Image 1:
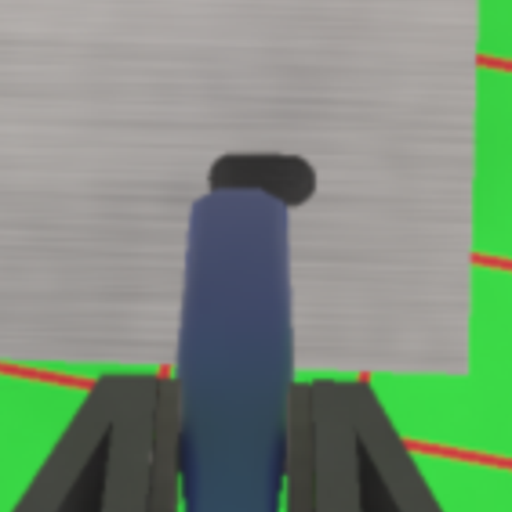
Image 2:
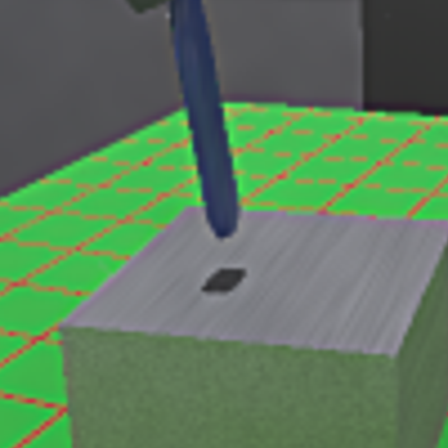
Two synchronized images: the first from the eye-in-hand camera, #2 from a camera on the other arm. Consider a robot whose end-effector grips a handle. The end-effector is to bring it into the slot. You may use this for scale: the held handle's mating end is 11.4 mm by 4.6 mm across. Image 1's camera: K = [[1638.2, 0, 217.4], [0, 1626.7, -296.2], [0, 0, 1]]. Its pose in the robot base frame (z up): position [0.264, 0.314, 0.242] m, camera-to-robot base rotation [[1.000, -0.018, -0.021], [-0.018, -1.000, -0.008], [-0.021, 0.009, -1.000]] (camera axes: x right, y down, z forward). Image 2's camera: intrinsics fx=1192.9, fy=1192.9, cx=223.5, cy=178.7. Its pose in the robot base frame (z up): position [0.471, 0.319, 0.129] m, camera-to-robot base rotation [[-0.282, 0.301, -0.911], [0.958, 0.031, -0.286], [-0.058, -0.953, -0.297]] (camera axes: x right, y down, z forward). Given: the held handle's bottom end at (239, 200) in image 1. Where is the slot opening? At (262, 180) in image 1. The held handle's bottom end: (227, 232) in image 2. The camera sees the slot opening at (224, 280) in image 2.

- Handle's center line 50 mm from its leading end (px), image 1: (233, 447)
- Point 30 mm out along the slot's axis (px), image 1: (263, 265)
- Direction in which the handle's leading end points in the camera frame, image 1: [0.02, -0.13, 0.99]
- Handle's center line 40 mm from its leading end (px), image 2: (190, 32)
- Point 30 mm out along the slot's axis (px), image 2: (215, 133)
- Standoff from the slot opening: 9.0 mm
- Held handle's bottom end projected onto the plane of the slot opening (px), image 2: (230, 275)
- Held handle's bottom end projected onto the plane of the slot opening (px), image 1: (239, 177)
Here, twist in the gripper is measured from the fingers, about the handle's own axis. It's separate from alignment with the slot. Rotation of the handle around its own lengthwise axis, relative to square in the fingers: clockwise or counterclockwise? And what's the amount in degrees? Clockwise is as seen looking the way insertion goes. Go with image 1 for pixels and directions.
0 degrees
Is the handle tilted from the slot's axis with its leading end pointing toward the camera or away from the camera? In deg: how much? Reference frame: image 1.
Toward, 7 degrees
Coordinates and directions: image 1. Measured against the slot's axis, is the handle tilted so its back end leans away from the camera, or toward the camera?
Away
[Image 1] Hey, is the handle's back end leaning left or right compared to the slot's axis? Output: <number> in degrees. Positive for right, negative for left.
0
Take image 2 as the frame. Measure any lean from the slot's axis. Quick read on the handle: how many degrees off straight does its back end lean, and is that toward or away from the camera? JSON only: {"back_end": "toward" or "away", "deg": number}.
{"back_end": "away", "deg": 2}
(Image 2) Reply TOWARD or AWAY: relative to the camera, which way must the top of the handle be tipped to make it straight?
TOWARD
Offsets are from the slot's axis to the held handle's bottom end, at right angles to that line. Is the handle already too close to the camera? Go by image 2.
No
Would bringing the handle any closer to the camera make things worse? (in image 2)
No
